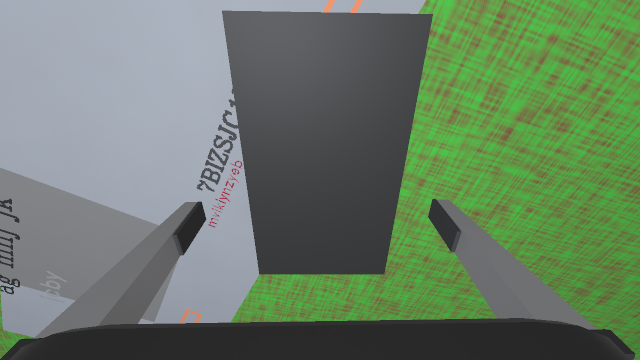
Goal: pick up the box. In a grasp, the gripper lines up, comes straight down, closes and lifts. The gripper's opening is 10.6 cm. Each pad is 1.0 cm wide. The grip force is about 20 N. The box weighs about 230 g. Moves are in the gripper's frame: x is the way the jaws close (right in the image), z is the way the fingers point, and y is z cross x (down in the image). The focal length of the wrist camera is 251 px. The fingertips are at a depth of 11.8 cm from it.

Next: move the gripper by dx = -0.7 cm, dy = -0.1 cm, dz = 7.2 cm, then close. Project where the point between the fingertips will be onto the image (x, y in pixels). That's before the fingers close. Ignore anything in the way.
(307, 150)

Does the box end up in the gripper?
No.
